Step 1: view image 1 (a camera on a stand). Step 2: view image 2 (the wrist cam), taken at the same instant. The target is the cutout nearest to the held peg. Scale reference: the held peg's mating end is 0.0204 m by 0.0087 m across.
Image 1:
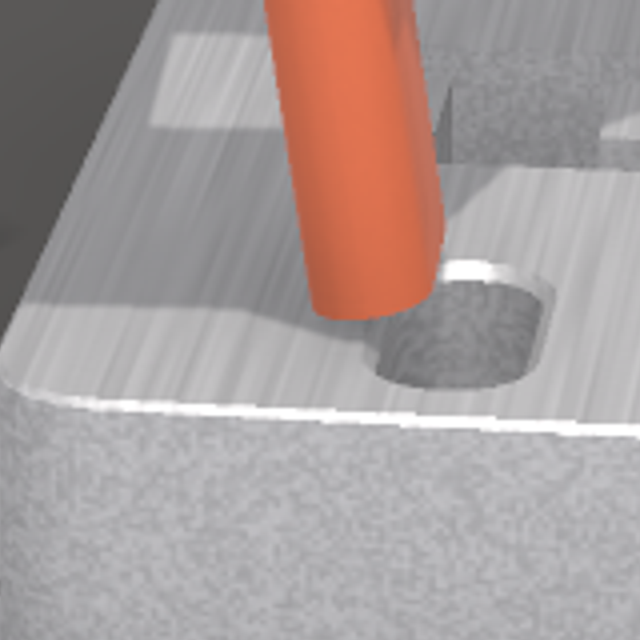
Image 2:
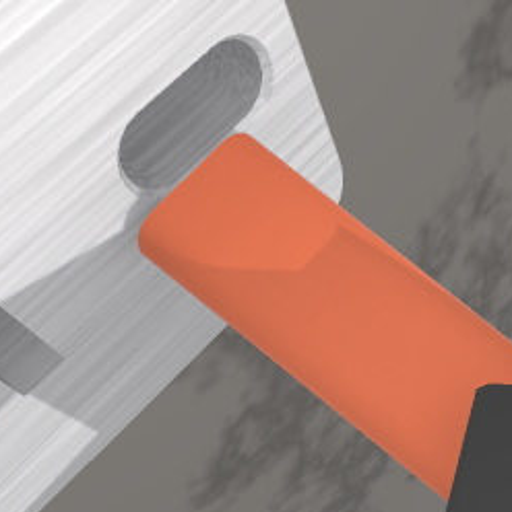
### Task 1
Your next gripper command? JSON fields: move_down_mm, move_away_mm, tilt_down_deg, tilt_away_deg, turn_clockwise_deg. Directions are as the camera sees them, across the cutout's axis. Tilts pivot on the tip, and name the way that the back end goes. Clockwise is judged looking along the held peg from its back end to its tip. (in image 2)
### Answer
{"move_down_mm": -7.6, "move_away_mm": -4.2, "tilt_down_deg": -3, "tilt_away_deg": -9, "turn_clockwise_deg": 2}
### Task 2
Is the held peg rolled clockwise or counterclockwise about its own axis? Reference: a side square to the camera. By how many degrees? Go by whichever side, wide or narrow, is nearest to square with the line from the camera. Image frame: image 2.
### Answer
clockwise, 13°
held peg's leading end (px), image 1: (379, 265)
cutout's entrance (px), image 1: (460, 325)
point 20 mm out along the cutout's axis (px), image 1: (467, 54)
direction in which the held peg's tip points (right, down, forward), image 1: [0.20, 0.86, 0.47]
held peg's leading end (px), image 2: (199, 196)
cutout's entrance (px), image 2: (199, 119)
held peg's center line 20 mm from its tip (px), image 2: (320, 293)
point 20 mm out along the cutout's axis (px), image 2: (320, 205)
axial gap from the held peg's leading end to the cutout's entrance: 2 mm
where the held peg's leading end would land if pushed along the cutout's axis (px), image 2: (188, 188)
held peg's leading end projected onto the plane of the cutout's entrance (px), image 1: (378, 290)
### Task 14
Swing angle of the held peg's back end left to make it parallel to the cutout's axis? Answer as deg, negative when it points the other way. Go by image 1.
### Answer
-9
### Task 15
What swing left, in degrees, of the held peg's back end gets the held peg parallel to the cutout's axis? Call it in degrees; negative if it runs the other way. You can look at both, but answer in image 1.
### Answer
-9
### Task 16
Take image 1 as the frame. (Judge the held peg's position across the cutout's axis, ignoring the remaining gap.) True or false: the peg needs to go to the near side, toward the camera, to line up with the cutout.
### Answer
True
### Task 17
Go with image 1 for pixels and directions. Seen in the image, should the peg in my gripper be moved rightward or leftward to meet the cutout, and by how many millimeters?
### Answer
Rightward, 6 mm
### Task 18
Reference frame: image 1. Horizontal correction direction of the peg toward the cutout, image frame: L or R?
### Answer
R
